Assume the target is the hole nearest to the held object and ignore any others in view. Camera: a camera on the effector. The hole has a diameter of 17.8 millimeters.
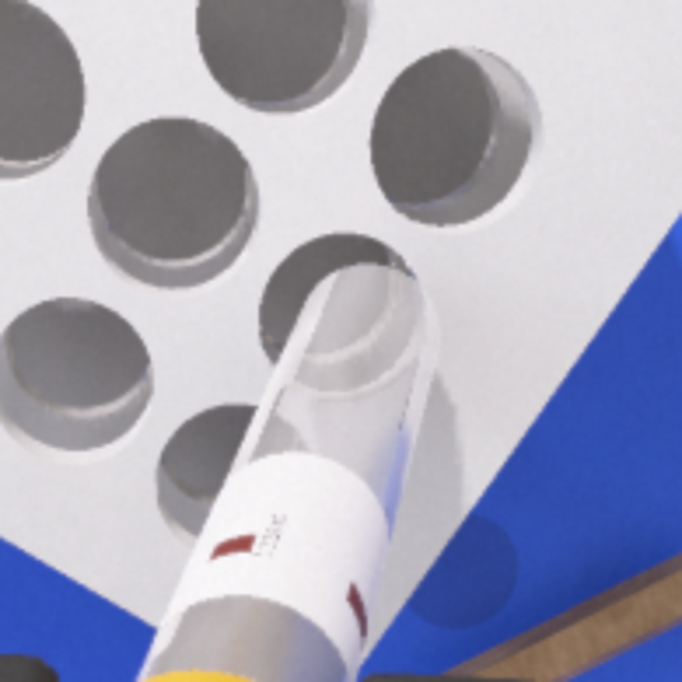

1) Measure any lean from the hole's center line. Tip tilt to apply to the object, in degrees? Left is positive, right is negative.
+13°
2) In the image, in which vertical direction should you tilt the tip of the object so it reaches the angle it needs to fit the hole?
Down
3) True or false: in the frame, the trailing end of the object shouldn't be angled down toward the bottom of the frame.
True
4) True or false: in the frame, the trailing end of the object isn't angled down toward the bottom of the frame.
False
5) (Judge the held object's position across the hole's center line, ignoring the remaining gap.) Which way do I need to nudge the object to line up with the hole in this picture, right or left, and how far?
Left, 2.7 mm
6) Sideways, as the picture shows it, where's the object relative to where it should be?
Too far right
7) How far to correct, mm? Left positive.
2.7 mm
